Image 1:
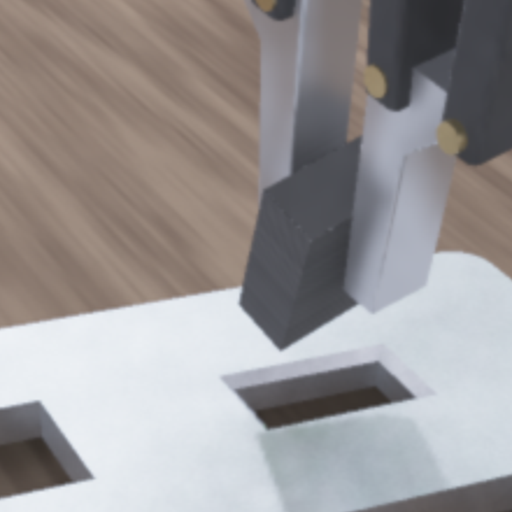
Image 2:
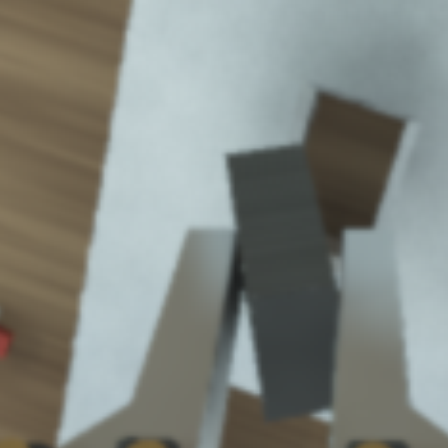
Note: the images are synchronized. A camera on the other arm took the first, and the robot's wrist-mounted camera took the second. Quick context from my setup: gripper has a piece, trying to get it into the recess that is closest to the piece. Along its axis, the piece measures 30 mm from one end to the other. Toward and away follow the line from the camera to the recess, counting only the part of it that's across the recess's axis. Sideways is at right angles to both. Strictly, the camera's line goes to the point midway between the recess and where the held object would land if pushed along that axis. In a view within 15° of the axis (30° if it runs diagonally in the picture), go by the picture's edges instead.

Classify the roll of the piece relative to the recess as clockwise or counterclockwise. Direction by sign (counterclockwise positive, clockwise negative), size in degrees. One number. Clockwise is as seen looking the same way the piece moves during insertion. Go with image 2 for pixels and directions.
16

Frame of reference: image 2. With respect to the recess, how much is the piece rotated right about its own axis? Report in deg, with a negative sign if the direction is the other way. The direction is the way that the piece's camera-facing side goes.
-16

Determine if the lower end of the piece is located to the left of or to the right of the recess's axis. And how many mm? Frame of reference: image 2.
Left, 6.8 mm

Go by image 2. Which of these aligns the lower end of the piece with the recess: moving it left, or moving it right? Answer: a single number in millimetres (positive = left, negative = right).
-6.8

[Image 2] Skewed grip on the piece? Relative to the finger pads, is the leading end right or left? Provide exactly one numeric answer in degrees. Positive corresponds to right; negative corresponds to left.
-12

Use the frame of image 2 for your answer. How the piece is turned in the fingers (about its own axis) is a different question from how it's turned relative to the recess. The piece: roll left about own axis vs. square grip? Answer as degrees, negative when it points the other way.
1
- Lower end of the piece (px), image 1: (314, 295)
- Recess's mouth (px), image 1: (327, 385)
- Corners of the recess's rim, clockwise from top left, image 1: (233, 379), (379, 350), (422, 391), (271, 422)
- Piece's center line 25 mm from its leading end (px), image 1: (342, 200)
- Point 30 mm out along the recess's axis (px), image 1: (339, 222)
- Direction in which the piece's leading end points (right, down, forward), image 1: [-0.16, 0.41, 0.90]
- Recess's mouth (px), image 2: (336, 186)
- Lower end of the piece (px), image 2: (270, 211)
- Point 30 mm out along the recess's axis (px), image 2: (281, 284)
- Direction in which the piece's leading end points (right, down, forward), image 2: [-0.20, -0.62, 0.76]
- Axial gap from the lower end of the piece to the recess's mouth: 13.7 mm
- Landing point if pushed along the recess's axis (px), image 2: (296, 171)
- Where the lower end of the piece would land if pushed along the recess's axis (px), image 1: (309, 366)

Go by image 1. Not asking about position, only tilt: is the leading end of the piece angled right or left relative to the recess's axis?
Left

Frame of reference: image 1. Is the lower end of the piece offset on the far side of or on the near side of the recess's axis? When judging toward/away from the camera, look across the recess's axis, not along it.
Far side

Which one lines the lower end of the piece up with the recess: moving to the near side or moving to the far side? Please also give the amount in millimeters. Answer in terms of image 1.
Near side, 6.1 mm
